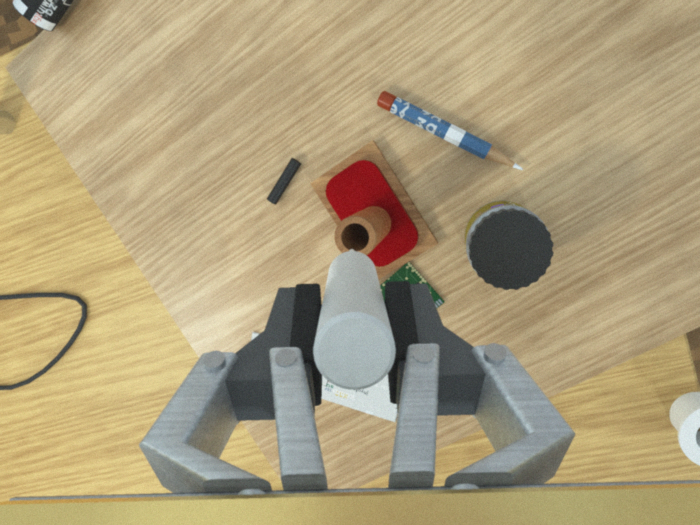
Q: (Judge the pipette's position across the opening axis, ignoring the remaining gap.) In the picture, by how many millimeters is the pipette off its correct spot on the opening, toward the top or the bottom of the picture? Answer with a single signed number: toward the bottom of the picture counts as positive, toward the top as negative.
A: +1 mm
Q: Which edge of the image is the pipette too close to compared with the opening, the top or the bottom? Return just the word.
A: bottom
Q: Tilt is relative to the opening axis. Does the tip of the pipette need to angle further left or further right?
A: Further right
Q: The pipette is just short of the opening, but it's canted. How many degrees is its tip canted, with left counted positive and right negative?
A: +12°
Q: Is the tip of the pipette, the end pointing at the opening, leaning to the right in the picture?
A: No
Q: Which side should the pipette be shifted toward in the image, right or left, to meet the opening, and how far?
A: Left, 6 mm
